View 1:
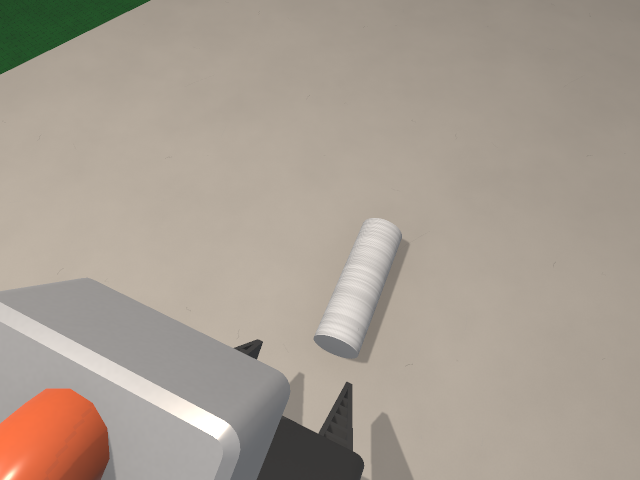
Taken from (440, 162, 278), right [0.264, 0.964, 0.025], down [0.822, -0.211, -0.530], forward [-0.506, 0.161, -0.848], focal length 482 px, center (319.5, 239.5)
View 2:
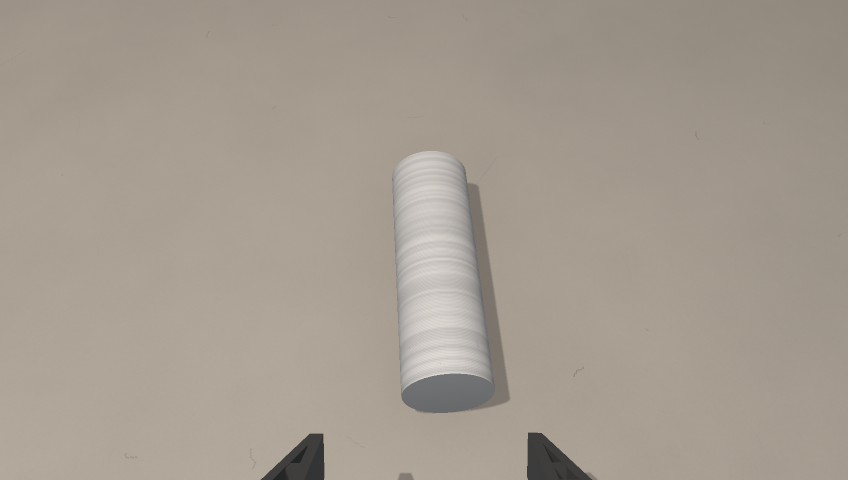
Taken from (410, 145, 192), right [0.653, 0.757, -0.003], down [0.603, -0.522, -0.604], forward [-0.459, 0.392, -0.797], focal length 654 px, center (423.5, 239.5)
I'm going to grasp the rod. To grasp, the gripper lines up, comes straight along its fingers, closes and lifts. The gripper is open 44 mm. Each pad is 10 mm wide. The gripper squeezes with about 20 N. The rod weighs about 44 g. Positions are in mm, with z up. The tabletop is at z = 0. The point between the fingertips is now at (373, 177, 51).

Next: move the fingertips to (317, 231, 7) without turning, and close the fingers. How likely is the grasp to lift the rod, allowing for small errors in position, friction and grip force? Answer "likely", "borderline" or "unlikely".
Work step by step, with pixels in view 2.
Open fingertips: (373, 271) and (502, 270)
Their height above the table: 7 mm
Way in: clear.
The fingers overlap it by 33 mm from their tips.
Width at the pads: 27 mm
Once gripped, the pads press on it head-on.
Weight: about 44 g
Center of mass: (437, 272)
The pads can hold that.
Answer: likely
